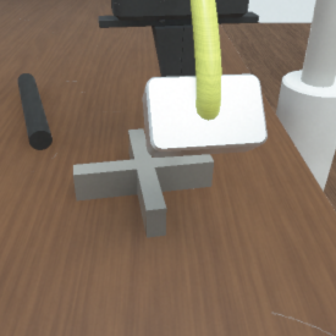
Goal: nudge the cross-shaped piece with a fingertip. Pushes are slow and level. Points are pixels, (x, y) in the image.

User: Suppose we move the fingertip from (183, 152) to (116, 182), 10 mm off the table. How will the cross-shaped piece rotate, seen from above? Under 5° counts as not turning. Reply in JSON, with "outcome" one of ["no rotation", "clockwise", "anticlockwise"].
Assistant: {"outcome": "anticlockwise"}
